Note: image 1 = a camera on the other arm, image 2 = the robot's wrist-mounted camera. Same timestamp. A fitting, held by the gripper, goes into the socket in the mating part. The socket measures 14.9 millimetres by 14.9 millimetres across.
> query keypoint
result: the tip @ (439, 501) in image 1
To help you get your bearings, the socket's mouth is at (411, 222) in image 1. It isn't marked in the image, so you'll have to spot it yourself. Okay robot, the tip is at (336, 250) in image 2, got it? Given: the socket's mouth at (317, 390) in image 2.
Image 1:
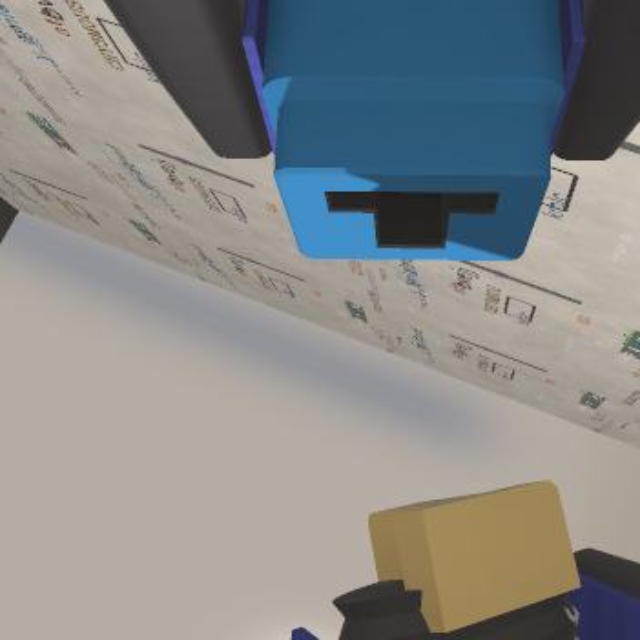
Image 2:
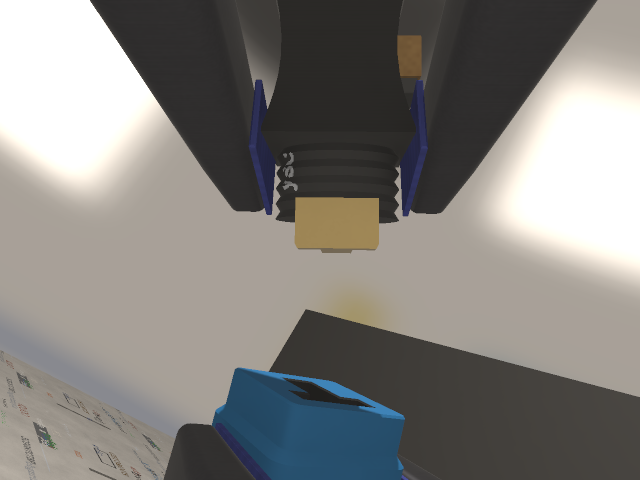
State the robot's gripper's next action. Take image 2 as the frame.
Swing the fitting's tail end 13° to the right and 2° away from the viewer, pivoting on its tip. Twist it 35° anticlockwise, as seen from its tail end. Move the fitting 2.6 mm to the right and 0.8 mm away from the viewer. Then slide it straight in.
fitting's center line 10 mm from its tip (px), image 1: (464, 625)
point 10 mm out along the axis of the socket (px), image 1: (410, 324)
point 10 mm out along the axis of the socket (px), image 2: (330, 336)
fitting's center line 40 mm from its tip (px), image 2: (339, 42)
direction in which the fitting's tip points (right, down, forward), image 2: [-0.02, 1.00, -0.08]
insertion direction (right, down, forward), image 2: [-0.24, 0.96, -0.11]
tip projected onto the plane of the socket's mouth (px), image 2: (302, 387)
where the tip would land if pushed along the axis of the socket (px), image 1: (438, 225)

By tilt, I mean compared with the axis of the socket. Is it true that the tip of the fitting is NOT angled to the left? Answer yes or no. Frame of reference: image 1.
no

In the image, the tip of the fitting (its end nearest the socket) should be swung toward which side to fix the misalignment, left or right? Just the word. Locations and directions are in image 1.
right

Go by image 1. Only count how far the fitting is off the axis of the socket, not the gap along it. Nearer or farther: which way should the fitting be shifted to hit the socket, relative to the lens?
Nearer

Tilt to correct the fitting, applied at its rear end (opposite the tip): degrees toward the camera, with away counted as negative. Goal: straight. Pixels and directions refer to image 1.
6°

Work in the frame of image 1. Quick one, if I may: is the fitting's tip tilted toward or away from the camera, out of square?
Toward
